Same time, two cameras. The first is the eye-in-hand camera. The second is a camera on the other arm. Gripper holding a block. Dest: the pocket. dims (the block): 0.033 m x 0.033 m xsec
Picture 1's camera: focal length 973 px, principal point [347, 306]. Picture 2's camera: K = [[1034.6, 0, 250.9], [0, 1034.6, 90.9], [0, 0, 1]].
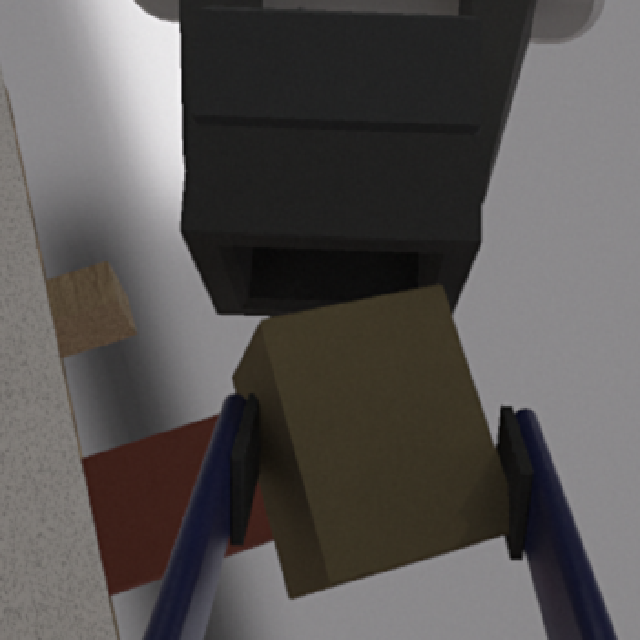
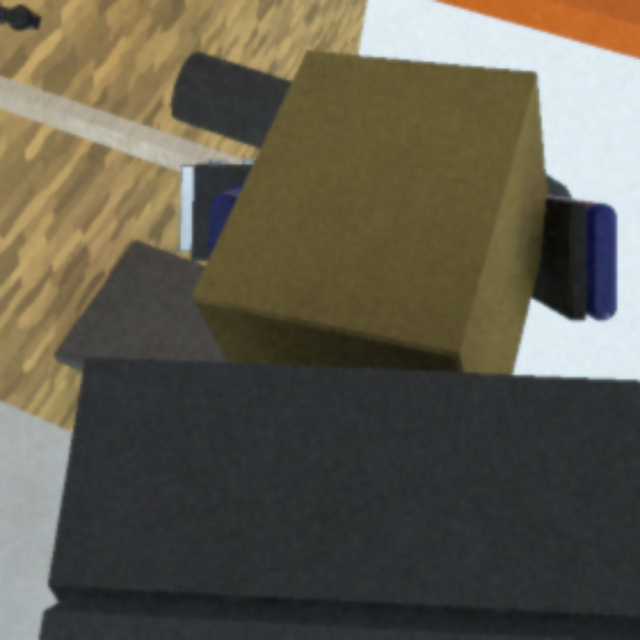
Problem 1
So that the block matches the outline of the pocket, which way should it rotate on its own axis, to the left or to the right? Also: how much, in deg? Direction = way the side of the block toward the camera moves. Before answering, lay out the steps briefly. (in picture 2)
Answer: Across its leading end, its midline runs from [229, 367] to [470, 425]
Matched to the pocket, that would run from [225, 352] to [469, 439]
So it's rolled about 15° to the left
=> right, 15°
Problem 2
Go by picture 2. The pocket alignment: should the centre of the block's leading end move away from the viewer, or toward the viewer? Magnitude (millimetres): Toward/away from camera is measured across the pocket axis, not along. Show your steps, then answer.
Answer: Leading end at [343, 394], pocket at [345, 464]
Gap along the axis ≈ 11.7 mm
Pushed straight in, it lands at [343, 490]
Its miss has a component of 25.4 px away from the viewer
Scale that way ≈ 3.01 px/mm
Offset = 25.4 / 3.01 = 8.4 mm
=> toward, 8.4 mm
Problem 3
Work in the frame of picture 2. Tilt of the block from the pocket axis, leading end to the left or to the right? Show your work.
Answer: Leading end at [343, 394]
30 mm back along its center line: [408, 205]
If it were straight, that would be at [342, 194]
The difference has a component of 65.7 px to the right
At about 7.04 px/mm, that's 65.7 / 7.04 = 9.3 mm
Its rear end leans asin(9.3 / 30) = 18° that way, so its leading end points to the left
=> left
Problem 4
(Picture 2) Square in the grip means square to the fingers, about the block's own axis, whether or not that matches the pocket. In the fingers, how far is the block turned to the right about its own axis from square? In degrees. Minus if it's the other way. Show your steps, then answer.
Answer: Across its leading end, its midline runs from [229, 367] to [470, 425]
Square in the fingers, that would run from [225, 352] to [469, 439]
So it's rolled about 15° to the left
=> -15
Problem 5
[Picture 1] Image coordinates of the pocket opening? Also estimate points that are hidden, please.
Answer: [332, 284]
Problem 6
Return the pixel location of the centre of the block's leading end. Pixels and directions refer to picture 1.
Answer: [330, 331]
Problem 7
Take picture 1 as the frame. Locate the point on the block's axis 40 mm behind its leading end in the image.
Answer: [393, 548]
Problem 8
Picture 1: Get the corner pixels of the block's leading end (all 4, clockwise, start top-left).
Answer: [261, 319], [438, 284], [386, 341], [233, 373]
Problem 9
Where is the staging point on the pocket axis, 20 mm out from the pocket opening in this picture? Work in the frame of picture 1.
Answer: [327, 385]
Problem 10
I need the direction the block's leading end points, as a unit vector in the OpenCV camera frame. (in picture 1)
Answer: [-0.28, -0.92, 0.27]
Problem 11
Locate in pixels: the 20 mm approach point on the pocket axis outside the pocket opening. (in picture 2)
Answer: [344, 303]
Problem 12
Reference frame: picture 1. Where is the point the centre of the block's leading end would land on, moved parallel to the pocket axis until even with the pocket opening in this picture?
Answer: [333, 270]
